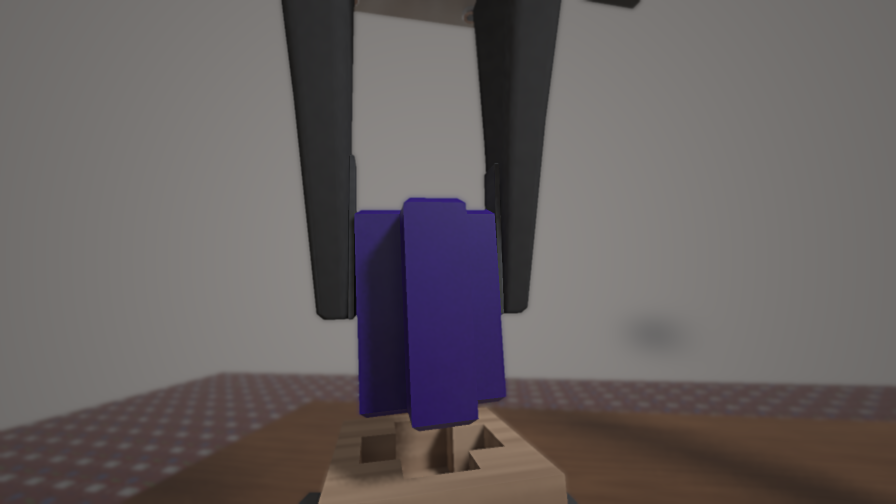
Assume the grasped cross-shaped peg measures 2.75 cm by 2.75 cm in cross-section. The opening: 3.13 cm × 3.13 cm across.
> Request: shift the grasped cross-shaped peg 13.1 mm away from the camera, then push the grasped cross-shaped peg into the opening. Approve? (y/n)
No. Swing the grasped cross-shaped peg's rear end 4° away from the camera, pivoting on its leading end. Then make that move, and slide it straight in.
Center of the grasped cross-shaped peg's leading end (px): (431, 402)
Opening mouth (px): (429, 441)
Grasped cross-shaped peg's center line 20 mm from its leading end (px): (427, 300)
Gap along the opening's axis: 12.1 mm
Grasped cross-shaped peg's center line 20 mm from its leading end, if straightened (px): (428, 300)
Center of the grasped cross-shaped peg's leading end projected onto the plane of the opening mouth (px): (433, 468)
